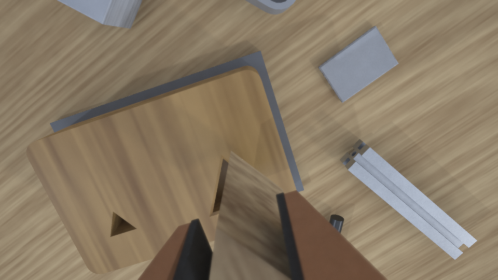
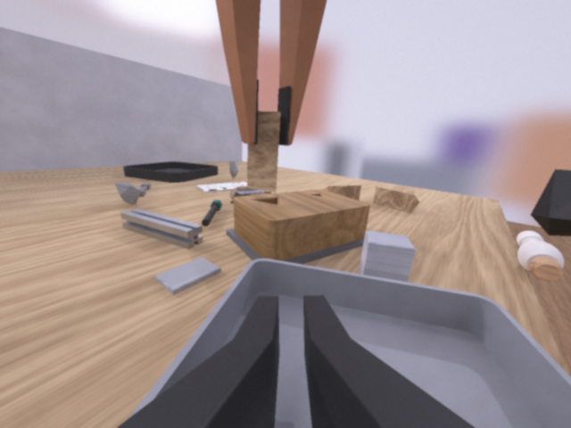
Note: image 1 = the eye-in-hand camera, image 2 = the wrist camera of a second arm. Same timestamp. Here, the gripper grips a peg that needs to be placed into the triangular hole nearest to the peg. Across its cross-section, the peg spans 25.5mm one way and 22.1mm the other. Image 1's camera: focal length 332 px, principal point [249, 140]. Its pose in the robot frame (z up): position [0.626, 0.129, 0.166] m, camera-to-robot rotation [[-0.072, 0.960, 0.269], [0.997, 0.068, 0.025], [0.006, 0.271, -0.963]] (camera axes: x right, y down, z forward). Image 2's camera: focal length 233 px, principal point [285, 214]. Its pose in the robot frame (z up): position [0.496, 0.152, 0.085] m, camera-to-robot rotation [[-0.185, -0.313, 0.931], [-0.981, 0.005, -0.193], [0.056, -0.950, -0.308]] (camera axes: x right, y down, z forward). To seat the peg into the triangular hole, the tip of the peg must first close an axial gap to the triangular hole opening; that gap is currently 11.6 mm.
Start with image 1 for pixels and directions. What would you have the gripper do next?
Turn the peg 3 degrees clockwise, as seen from its tail end. Shift the peg 4 mm to the left and 8 mm away from the viewer. Then slide it straight in.
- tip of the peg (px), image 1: [245, 184]
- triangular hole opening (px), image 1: [234, 190]
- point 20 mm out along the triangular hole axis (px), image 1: [232, 212]
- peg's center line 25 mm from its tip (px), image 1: [244, 215]
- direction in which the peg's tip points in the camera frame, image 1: [0.01, -0.27, 0.96]
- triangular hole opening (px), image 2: [269, 200]
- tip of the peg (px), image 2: [265, 188]
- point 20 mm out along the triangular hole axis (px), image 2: [270, 176]
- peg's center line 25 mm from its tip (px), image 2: [266, 156]
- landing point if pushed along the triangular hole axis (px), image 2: [265, 202]
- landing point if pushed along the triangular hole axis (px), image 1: [245, 173]
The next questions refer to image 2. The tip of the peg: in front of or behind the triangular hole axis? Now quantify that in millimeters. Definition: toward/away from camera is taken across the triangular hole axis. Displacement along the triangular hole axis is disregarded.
9 mm in front
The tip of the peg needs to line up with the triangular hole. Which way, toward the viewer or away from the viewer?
away
